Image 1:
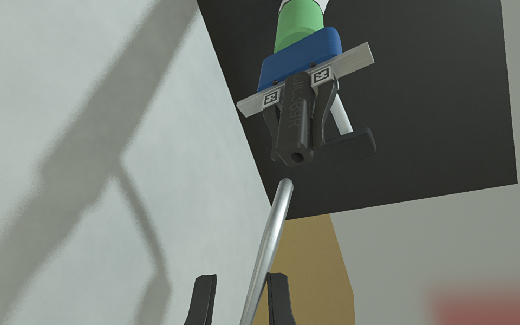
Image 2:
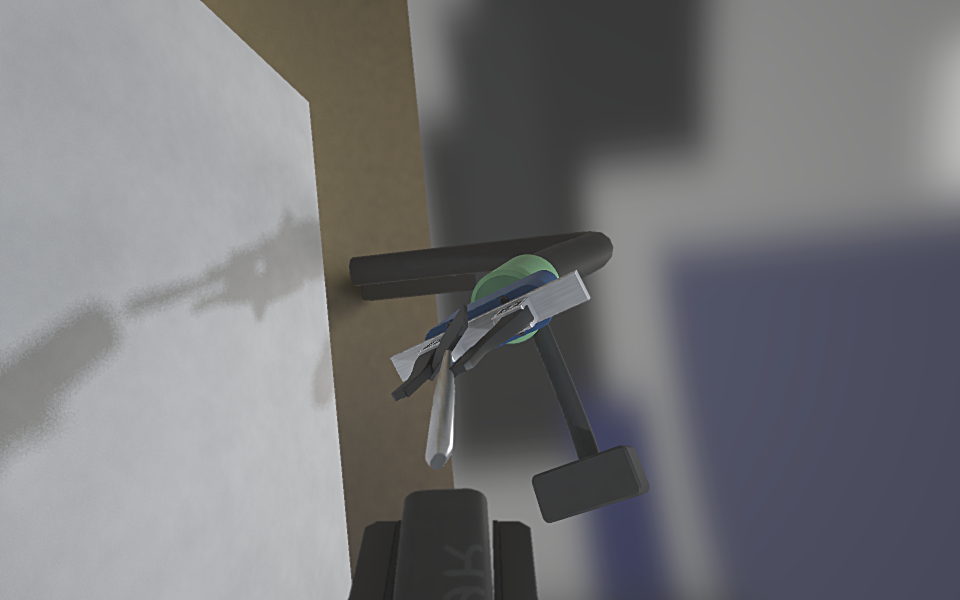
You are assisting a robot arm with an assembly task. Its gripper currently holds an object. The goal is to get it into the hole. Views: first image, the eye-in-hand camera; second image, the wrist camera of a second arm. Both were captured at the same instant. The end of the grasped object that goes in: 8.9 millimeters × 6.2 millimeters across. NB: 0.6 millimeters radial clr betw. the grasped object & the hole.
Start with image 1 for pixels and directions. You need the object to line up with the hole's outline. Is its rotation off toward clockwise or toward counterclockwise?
It's off toward counterclockwise.
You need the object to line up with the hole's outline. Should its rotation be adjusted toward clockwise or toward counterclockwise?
It should be adjusted toward clockwise.
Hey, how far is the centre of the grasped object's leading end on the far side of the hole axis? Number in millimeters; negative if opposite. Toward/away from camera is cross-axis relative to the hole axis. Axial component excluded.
+1.1
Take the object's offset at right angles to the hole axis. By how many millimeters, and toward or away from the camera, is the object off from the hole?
1.1 mm away from the camera.
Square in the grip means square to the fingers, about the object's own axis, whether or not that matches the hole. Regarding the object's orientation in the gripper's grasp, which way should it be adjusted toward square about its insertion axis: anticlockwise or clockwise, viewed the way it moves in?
Anticlockwise
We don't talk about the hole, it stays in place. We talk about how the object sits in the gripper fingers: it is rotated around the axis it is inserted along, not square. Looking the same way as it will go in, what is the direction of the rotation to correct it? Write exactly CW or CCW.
CCW
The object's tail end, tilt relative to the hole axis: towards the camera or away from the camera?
Towards
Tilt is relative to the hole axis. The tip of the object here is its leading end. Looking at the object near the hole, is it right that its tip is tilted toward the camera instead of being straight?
No
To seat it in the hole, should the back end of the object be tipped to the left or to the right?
right
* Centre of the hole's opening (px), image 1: [297, 157]
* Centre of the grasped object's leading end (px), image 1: [287, 180]
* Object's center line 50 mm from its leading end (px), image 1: [267, 250]
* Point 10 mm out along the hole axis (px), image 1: [296, 169]
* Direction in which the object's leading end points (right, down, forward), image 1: [0.26, -0.60, 0.76]
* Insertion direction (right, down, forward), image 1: [0.14, -0.78, 0.62]
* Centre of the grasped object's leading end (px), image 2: [438, 461]
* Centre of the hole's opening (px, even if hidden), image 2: [455, 511]
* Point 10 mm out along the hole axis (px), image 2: [455, 479]
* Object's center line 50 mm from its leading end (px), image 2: [444, 389]
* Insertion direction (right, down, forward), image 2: [0.04, 0.47, -0.88]
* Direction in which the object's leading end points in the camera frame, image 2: [0.03, 0.22, -0.97]
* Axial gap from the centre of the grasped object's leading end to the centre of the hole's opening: 17.9 mm
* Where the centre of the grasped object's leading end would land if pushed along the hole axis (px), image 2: [435, 516]
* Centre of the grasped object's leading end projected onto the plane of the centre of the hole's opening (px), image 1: [289, 158]
